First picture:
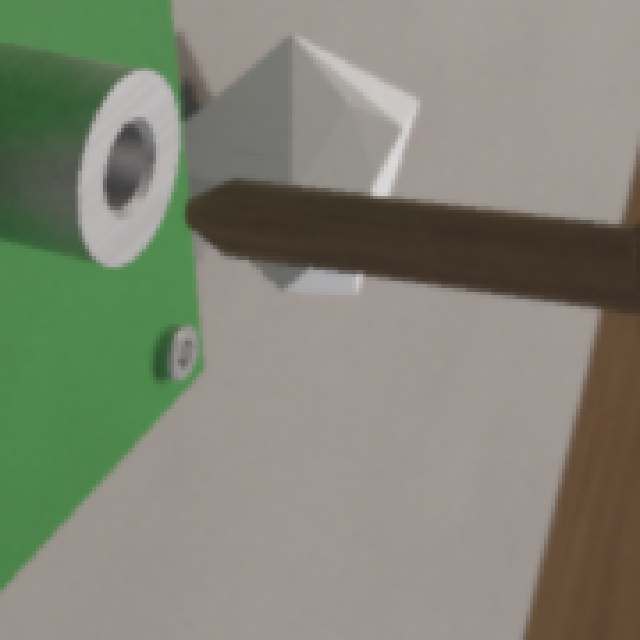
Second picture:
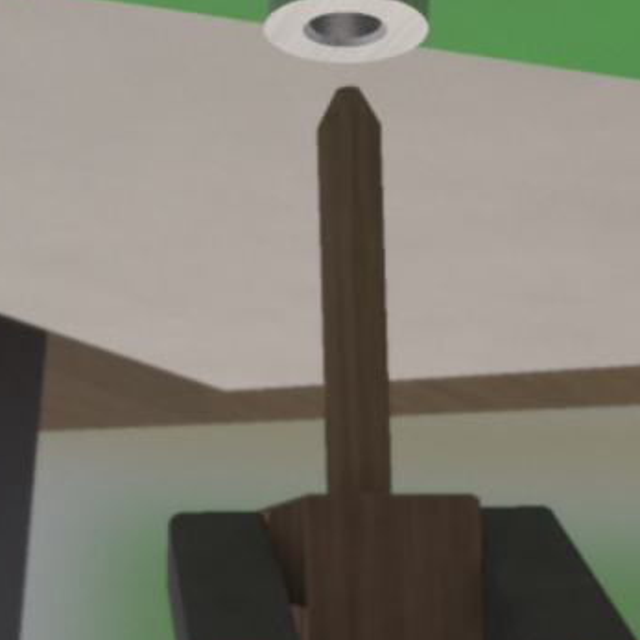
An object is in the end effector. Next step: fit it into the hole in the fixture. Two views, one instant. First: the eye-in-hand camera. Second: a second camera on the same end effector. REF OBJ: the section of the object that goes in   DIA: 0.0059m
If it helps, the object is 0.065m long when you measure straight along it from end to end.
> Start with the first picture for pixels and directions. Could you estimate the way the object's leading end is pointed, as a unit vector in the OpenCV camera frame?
[-0.81, -0.05, 0.58]
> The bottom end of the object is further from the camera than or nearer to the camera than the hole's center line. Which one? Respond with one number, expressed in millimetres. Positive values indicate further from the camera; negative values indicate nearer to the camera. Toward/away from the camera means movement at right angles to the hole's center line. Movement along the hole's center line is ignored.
-2.5
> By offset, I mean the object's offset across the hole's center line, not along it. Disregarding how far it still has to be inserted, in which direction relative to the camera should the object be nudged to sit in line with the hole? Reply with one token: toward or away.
away
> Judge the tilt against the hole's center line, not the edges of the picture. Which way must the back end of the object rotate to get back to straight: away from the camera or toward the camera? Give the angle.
Away from the camera, 4°
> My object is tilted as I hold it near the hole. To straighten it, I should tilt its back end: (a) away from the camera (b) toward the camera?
a
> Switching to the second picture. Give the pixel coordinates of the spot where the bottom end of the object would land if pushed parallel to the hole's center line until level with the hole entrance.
x=353, y=15
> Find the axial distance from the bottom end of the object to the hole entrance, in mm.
7.1
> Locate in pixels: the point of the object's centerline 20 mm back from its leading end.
x=353, y=304
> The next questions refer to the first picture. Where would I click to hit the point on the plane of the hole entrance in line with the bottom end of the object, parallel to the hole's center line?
x=109, y=193
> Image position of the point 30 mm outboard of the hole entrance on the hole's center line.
x=497, y=248
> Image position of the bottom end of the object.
x=191, y=212
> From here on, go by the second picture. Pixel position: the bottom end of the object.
x=347, y=90
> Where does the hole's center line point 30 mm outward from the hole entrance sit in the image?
x=320, y=342
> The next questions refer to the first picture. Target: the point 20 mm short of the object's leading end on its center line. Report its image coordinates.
x=436, y=244
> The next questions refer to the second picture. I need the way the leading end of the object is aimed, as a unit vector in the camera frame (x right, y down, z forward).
[-0.02, -1.00, 0.05]
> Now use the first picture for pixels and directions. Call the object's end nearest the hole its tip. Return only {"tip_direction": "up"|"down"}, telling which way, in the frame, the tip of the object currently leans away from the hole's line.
{"tip_direction": "down"}
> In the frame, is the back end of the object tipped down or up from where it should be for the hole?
up
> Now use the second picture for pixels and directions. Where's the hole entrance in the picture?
x=345, y=30
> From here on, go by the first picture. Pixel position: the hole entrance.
x=130, y=168
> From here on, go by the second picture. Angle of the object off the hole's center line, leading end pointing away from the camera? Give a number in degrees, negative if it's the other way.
-1
